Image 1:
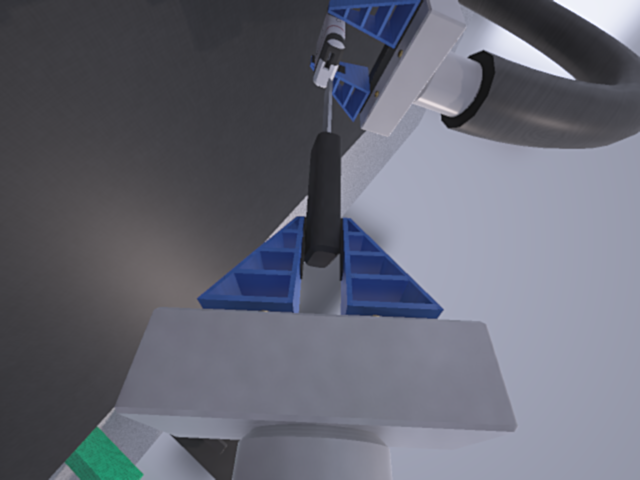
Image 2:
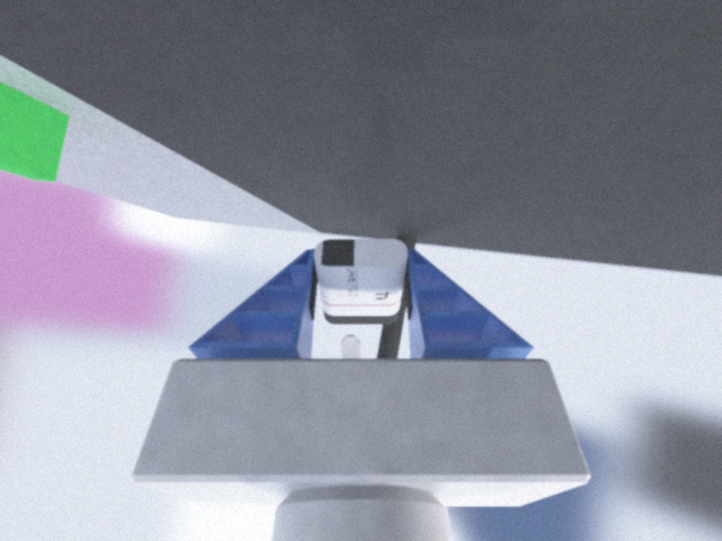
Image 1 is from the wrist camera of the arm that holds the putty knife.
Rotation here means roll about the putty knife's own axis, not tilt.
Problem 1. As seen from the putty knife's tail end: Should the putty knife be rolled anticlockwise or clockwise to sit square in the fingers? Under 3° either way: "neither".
anticlockwise
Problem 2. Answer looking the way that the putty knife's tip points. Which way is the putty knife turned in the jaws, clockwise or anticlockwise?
clockwise
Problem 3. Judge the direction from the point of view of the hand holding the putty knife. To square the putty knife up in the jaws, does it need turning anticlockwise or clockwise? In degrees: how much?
anticlockwise, 17°
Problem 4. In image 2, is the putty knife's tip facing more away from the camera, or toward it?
toward
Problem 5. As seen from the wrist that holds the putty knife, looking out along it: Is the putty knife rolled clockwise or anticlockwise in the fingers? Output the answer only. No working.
clockwise
